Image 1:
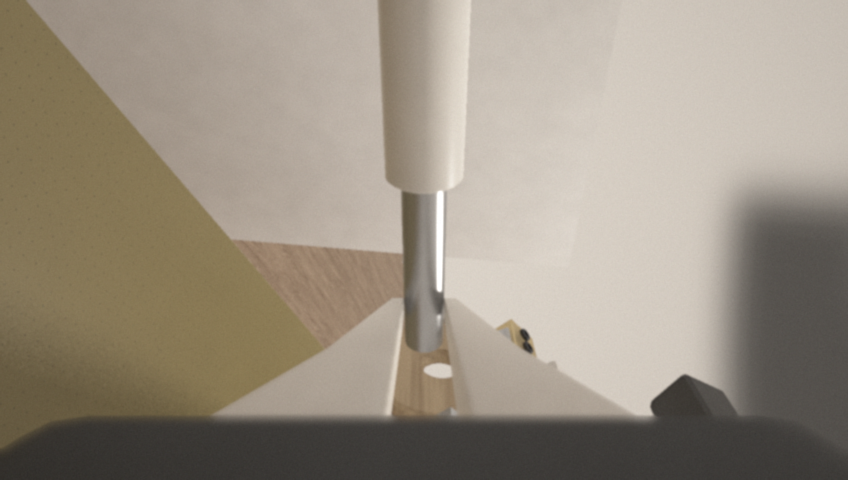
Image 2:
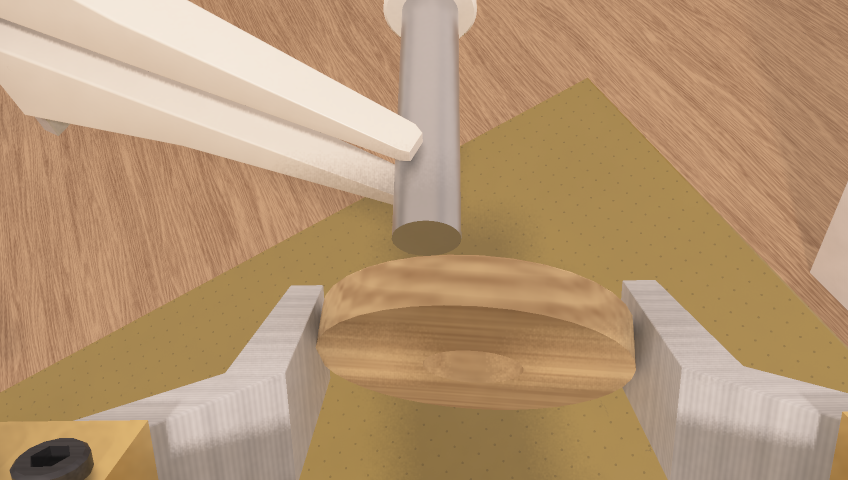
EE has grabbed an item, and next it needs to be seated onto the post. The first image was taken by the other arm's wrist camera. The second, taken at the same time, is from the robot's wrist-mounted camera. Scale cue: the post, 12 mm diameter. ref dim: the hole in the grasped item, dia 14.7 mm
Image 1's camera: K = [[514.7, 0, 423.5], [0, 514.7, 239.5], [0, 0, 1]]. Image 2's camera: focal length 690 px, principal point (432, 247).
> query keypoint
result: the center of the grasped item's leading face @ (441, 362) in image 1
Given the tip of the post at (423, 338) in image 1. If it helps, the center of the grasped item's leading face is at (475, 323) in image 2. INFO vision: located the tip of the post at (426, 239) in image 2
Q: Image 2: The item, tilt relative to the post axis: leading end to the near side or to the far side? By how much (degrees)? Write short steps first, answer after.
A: If it were straight, the item would be seen about 67° from end-on
It's seen about 68° from end-on
Its rear end leans 68 - 67 = 1° to the far side, so its leading end points to the near side
Answer: 1 deg to the near side
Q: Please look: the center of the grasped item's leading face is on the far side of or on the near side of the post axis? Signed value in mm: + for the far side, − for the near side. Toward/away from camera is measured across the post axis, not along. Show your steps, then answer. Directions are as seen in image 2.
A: Image 2: leading end at (475, 323), post at (426, 239)
Image 1: leading end at (441, 362), post at (423, 338)
Let g be the gap along the axis, d the offset away from image 2's camera, and s the offset to the right in image 2
s ≈ 7.8 mm
In image 2 it looks 12.7 mm out along the axis: 0.86 g + 0.51 d - 0.02 s = 12.7
In image 1 it looks 5.9 mm across the axis (right is positive): -1.0 d = 5.9
Solving: g = 18.4 mm, d = -5.9 mm
Answer: -5.9
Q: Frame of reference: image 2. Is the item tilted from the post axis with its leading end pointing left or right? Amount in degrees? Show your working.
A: Leading end at (475, 323)
10 mm back along its center line: (471, 388)
If it were straight, that would be at (476, 388)
The difference has a component of 5.0 px left
At about 6.96 px/mm, that's 5.0 / 6.96 = 0.7 mm
Its rear end leans asin(0.7 / 10) = 4° that way, so its leading end points right
Answer: 4 deg right
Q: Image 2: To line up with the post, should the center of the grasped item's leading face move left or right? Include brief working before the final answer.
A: Leading end at (475, 323), post at (426, 239)
Gap along the axis ≈ 18.3 mm
Pushed straight on, it lands at (472, 220)
Its miss has a component of 46.4 px right
Scale that way ≈ 5.96 px/mm
Offset = 46.4 / 5.96 = 7.8 mm
Answer: left
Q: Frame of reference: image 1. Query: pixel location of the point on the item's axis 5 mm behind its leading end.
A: (440, 373)
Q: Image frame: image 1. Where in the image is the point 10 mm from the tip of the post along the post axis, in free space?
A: (423, 362)
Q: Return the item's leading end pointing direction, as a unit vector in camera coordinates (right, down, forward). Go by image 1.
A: [0.03, -0.88, -0.47]
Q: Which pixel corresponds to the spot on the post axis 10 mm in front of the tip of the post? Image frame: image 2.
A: (425, 291)
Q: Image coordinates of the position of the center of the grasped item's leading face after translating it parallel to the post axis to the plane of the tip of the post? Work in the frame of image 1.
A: (442, 322)
